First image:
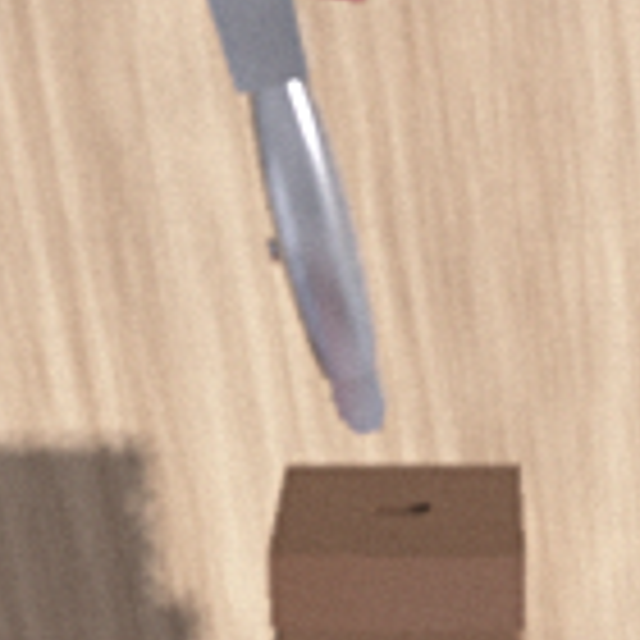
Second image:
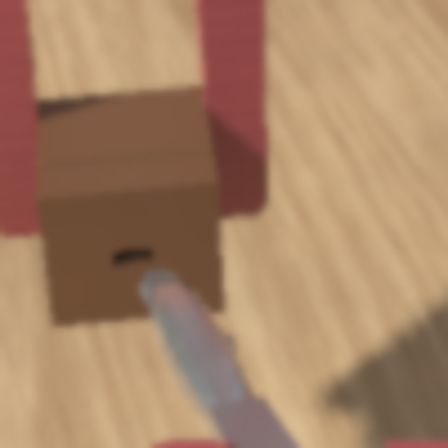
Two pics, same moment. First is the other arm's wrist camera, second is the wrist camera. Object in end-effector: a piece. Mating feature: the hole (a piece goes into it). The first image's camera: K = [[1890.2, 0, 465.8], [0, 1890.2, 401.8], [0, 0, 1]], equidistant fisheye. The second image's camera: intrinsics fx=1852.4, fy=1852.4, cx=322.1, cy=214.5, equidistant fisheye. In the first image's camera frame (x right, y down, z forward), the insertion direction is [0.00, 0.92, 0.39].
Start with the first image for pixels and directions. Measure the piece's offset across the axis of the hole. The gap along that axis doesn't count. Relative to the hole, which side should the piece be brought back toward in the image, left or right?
Right
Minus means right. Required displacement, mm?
-2 mm
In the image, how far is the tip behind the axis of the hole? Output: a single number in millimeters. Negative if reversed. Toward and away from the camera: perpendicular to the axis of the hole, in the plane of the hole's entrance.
-2
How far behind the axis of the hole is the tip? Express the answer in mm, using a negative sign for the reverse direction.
-2
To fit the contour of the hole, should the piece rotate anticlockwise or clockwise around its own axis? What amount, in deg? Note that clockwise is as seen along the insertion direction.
Hard to tell from this view: probably between 14° clockwise and 16° anticlockwise. I'd look again from closer, or from another side.
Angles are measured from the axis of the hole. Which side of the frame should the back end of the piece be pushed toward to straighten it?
Right
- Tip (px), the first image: (368, 431)
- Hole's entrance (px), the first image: (399, 507)
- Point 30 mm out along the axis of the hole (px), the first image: (394, 123)
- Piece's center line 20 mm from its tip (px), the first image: (301, 175)
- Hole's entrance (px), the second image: (133, 256)
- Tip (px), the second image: (155, 273)
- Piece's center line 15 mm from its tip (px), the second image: (197, 350)
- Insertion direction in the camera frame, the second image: [-0.13, -0.50, 0.86]
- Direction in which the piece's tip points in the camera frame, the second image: [-0.34, -0.46, 0.82]
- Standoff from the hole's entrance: 7 mm
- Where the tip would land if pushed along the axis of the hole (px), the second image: (151, 235)
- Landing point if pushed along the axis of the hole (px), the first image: (370, 521)
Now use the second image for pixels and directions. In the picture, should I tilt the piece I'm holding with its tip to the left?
No
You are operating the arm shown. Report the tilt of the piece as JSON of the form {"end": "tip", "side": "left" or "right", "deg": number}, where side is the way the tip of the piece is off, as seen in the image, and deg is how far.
{"end": "tip", "side": "left", "deg": 12}
